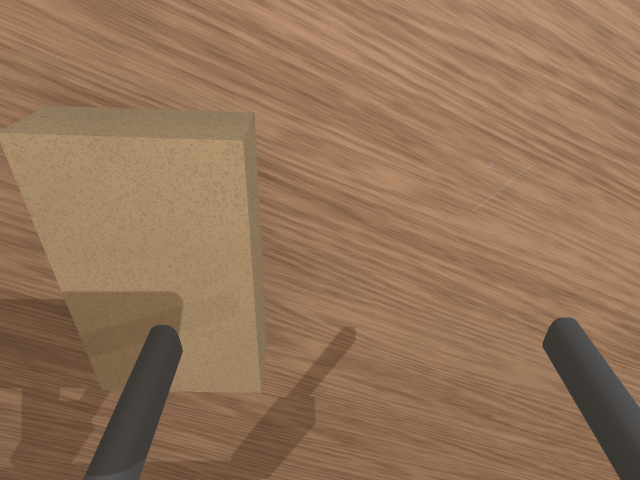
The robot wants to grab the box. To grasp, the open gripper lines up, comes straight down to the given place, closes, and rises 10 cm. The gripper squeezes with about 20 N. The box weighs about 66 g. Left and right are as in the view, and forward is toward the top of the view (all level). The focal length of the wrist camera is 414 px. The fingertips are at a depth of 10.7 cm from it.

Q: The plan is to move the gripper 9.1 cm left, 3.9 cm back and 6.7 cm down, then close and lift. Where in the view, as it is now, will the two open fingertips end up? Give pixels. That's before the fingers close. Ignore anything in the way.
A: (34, 287) and (243, 283)

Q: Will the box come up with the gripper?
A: No

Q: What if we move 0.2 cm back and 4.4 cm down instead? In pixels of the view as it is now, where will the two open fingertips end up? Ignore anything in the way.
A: (216, 247) and (484, 241)

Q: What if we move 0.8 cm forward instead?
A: (175, 313) and (553, 306)
